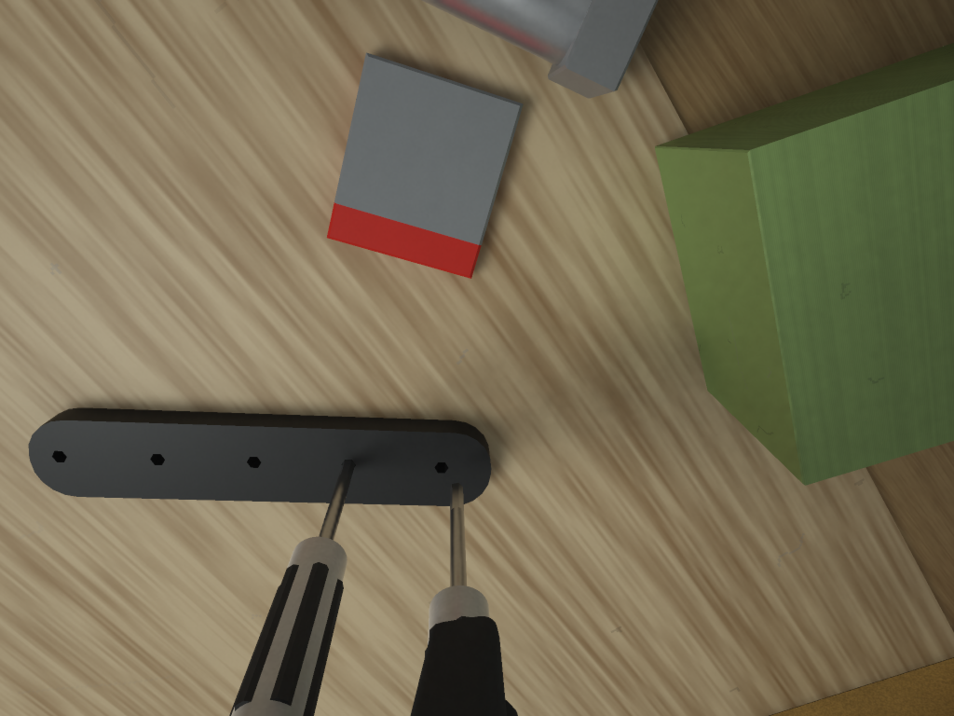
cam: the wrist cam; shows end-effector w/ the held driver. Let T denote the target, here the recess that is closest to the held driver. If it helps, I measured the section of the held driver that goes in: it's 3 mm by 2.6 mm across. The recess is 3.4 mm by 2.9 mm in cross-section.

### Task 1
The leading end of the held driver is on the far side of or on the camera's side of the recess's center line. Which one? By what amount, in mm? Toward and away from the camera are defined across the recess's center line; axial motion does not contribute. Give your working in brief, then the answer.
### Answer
Tip at [456, 487], recess at [441, 467]
Gap along the axis ≈ 8.5 mm
Pushed straight in, it lands at [456, 468]
Its miss has a component of 1.0 px away from the camera
Scale that way ≈ 3.66 px/mm
Offset = 1.0 / 3.66 = 0.3 mm
Final answer: far side, 0.3 mm

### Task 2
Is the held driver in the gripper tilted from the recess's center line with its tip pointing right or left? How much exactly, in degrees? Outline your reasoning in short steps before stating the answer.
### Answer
Tip at [456, 487]
30 mm back along its center line: [458, 577]
If it were straight, that would be at [458, 577]
The difference has a component of 0.0 px right
At about 5.52 px/mm, that's 0.0 / 5.52 = 0.0 mm
Its back end leans asin(0.0 / 30) = 0° that way
Final answer: 0 degrees

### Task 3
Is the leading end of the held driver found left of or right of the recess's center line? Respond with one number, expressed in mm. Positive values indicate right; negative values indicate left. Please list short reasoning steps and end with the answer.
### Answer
Tip at [456, 487], recess at [441, 467]
Gap along the axis ≈ 8.5 mm
Pushed straight in, it lands at [456, 468]
Its miss has a component of 14.5 px right
Scale that way ≈ 4.16 px/mm
Offset = 14.5 / 4.16 = 3.5 mm
Final answer: 3.5

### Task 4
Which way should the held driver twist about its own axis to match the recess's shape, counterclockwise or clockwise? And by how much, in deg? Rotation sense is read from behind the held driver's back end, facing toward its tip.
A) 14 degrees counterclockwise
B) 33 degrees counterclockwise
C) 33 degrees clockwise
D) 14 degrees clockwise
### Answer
D

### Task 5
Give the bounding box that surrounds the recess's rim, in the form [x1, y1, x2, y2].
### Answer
[434, 462, 448, 473]
